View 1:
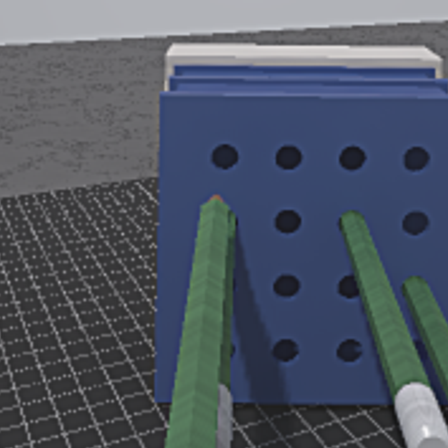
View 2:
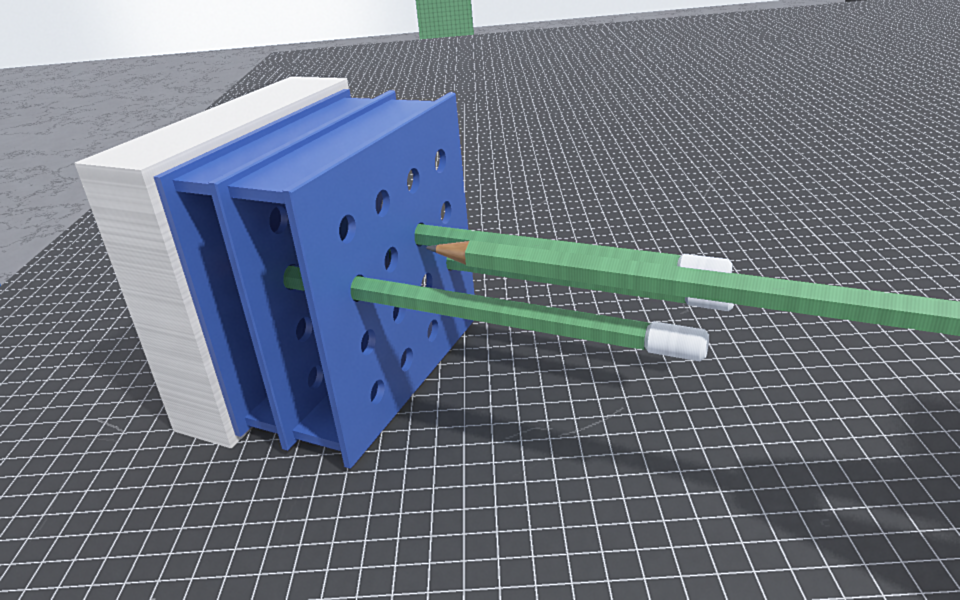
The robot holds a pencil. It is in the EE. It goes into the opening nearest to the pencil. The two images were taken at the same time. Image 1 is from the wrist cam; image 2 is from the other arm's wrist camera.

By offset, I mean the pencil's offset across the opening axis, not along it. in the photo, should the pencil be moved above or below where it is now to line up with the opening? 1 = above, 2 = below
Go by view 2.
1
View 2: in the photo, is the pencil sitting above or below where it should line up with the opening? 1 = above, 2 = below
2
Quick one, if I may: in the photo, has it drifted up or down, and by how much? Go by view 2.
Down, 2.1 mm
